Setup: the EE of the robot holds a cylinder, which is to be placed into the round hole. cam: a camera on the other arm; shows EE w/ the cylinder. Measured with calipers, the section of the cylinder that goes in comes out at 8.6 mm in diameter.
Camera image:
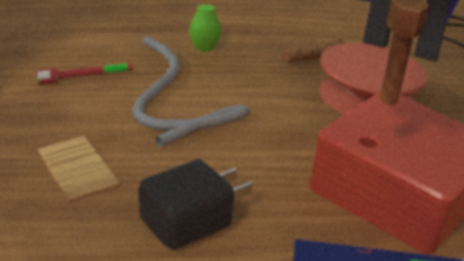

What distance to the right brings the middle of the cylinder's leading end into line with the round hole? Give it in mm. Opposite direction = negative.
-4.9
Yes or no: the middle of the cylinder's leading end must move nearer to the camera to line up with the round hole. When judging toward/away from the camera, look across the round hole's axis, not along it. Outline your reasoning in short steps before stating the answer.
Lower end at [389, 99], round hole at [368, 141]
Gap along the axis ≈ 30.3 mm
Pushed straight in, it lands at [376, 154]
Its miss has a component of 11.4 px nearer to the camera
Scale that way ≈ 1.1 px/mm
Offset = 11.4 / 1.1 = 10.4 mm
Answer: No
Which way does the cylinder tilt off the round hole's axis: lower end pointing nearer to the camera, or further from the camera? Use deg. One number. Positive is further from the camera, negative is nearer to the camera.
11
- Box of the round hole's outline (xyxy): [359, 136, 377, 146]
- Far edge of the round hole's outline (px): [369, 136]
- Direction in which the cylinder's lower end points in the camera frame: [0.01, 0.61, 0.79]
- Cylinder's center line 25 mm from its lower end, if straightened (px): [400, 48]
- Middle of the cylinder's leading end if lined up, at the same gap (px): [380, 86]
